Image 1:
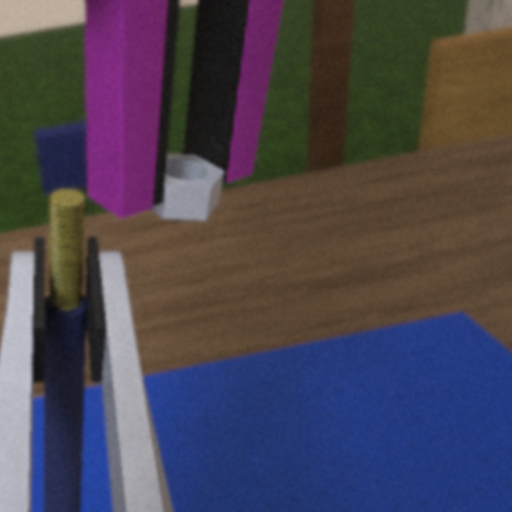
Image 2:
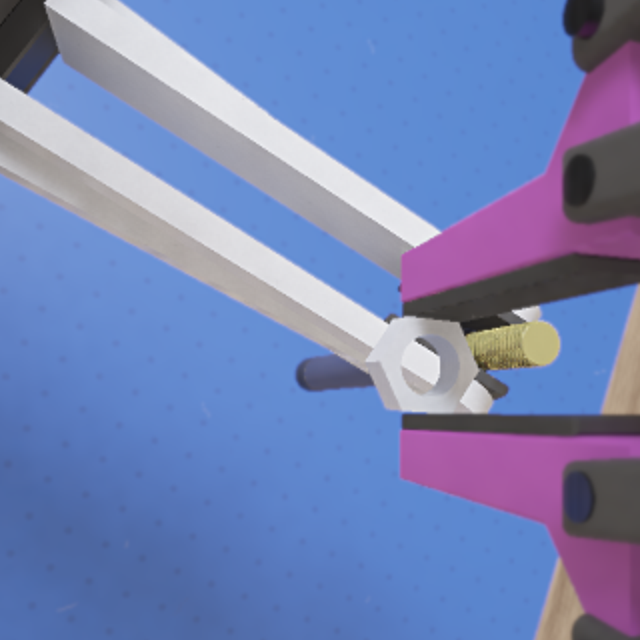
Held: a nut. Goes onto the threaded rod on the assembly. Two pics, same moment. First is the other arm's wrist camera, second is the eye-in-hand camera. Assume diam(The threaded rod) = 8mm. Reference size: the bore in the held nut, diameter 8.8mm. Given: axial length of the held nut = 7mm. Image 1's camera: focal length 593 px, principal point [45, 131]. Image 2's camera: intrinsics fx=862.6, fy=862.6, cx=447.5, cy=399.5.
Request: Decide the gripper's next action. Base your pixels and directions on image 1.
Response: Swing the nut's tail end 3° to the left, pivoting on its leading end. Shift the nut 21.8 mm to the left and 18.4 mm further from the camera. Then guide it straight on.
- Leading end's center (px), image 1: [177, 202]
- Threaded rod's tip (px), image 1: [67, 196]
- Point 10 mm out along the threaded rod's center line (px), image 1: [68, 155]
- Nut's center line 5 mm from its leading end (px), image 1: [181, 178]
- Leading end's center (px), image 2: [412, 366]
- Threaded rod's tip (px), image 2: [541, 343]
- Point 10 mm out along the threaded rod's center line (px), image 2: [574, 339]
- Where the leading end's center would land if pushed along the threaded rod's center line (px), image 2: [386, 369]
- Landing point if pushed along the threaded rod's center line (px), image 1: [172, 250]
